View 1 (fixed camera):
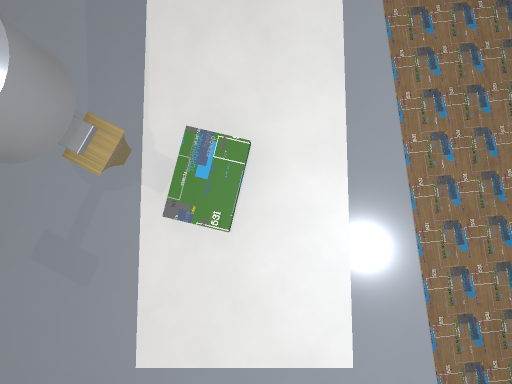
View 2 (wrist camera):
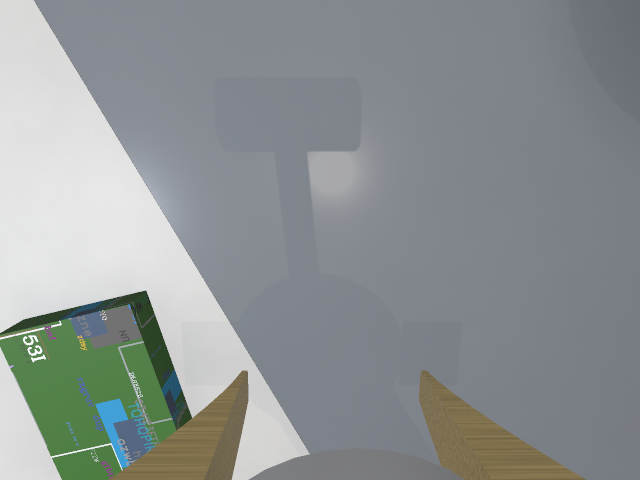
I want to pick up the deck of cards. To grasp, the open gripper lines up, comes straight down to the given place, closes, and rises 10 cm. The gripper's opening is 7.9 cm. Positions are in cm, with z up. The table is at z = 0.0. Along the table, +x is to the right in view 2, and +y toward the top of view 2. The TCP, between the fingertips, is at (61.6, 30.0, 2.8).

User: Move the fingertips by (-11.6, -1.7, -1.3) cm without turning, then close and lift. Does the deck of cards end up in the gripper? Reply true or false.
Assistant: true

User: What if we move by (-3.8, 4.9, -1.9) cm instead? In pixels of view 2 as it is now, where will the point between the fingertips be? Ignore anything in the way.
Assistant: (254, 270)
